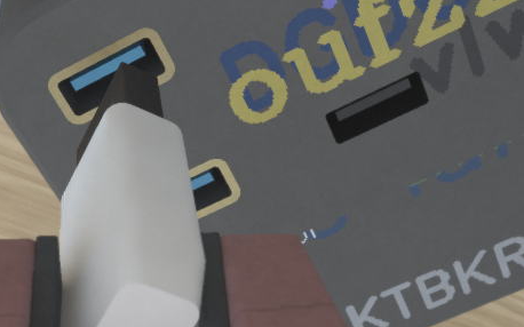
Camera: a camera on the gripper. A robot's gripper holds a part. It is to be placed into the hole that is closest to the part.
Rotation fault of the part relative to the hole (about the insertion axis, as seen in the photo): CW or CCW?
CCW
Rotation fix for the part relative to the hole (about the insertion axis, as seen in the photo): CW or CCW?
CW
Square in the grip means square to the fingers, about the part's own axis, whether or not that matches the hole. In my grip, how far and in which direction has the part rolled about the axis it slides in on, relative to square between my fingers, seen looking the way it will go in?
27° clockwise
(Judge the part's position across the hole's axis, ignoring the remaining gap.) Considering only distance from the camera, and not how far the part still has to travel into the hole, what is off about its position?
It is too close to the camera
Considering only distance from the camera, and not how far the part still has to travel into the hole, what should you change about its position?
Move it farther from the camera
